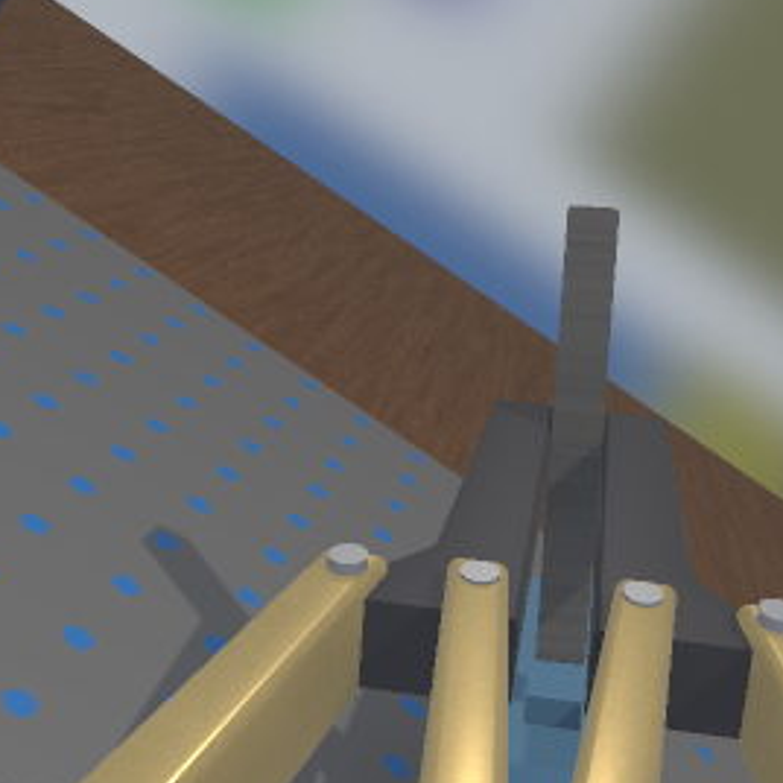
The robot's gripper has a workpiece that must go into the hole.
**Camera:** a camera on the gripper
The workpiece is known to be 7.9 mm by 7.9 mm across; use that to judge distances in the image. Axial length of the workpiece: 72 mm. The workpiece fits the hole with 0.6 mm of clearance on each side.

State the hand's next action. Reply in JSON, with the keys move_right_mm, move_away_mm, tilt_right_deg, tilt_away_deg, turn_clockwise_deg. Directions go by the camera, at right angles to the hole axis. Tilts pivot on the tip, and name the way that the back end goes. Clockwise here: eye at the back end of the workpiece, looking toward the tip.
{"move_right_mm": -0.4, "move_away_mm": 0.2, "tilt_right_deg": 2, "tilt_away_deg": 0, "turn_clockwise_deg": 0}
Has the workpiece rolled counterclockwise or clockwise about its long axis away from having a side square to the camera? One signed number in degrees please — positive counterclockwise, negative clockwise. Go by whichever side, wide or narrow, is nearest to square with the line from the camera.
-1
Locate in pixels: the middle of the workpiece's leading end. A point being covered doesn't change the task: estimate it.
[560, 651]
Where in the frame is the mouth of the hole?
[552, 710]
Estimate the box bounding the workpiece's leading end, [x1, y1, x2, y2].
[534, 638, 585, 666]
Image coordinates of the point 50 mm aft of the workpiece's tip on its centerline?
[583, 348]
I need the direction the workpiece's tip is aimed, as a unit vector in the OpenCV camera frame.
[-0.07, 0.99, 0.10]
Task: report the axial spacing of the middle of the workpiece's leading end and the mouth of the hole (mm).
10.2 mm
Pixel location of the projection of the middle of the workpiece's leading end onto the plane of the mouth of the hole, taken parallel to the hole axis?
[554, 711]
